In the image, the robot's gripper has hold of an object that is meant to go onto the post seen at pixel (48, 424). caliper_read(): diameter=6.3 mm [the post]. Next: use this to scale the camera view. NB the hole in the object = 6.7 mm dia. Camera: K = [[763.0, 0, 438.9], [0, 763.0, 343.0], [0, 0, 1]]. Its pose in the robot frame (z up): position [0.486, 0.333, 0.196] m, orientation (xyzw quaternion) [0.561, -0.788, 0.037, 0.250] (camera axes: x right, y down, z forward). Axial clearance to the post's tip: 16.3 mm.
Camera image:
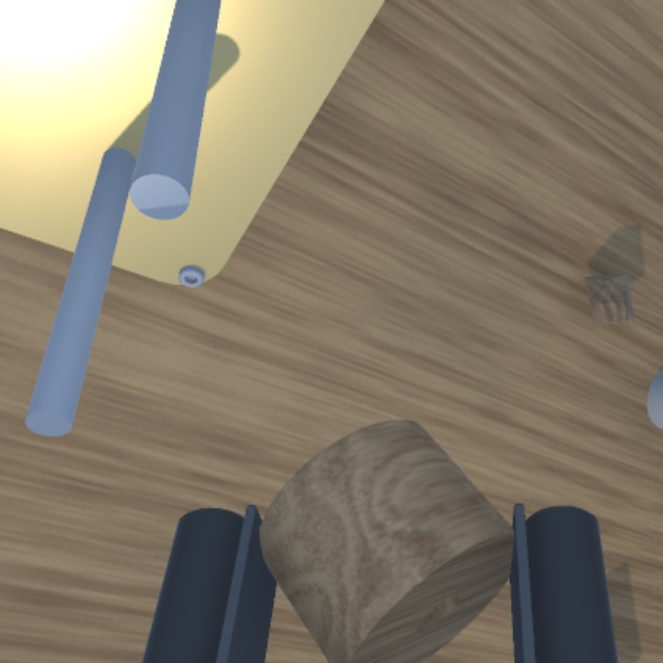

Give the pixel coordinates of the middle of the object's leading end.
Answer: (347, 494)

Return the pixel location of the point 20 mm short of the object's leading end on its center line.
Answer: (434, 608)

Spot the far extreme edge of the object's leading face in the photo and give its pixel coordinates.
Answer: (334, 550)

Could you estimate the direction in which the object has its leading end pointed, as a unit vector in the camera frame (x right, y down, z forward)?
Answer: [-0.61, -0.61, 0.51]

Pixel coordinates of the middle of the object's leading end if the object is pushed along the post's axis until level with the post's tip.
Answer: (343, 399)

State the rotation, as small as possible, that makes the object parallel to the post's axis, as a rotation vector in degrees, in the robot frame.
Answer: [-26, 1, -16]

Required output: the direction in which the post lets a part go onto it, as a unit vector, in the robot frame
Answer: [0.48, -0.40, -0.78]

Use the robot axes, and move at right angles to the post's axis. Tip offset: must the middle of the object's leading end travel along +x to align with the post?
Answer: Yes

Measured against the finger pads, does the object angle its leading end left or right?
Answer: Left

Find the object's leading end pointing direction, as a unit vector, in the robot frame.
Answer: [0.52, 0.13, -0.84]
